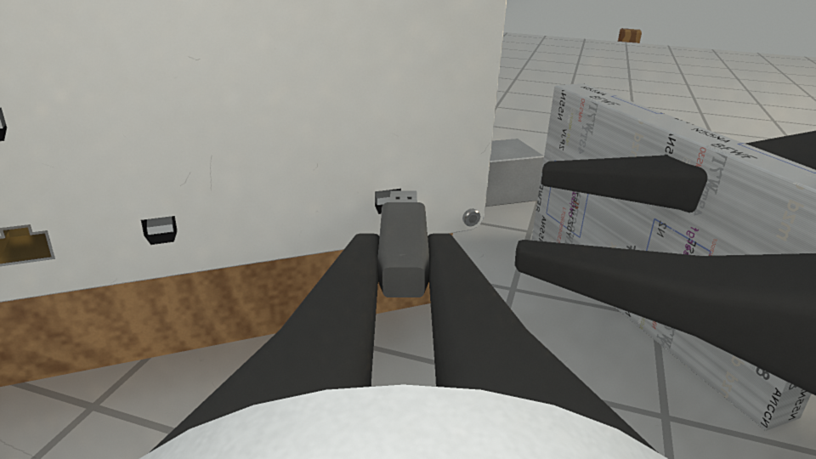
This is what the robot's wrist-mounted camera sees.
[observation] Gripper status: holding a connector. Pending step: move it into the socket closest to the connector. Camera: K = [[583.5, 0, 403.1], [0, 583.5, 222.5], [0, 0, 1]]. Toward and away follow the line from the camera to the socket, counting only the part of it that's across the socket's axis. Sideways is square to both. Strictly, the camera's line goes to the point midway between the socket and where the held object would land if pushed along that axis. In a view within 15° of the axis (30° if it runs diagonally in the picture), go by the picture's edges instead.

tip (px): (403, 201)
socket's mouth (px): (387, 201)
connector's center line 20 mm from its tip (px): (403, 230)
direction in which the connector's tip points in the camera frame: [0.00, -0.44, 0.90]
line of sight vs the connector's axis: 24°
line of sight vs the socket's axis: 31°
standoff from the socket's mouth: 1.6 mm
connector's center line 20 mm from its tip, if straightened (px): (428, 229)
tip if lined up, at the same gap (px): (389, 203)
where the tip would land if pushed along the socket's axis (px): (401, 199)
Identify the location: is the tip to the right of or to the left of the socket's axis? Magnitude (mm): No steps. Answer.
3.7 mm right
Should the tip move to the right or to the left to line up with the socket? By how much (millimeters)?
3.7 mm left
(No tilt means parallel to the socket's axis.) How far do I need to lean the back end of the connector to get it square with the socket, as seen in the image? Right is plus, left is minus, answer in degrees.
16°
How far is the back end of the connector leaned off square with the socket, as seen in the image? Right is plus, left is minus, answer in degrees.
-16°
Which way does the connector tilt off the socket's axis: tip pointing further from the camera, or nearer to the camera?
further
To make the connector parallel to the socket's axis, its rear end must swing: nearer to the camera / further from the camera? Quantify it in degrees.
14° further
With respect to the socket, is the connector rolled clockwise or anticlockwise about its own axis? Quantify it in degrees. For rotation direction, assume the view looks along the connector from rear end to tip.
2° anticlockwise
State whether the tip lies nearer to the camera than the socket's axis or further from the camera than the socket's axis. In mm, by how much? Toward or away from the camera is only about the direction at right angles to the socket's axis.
2.7 mm further
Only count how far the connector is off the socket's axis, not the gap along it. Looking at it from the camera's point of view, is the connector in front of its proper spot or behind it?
behind
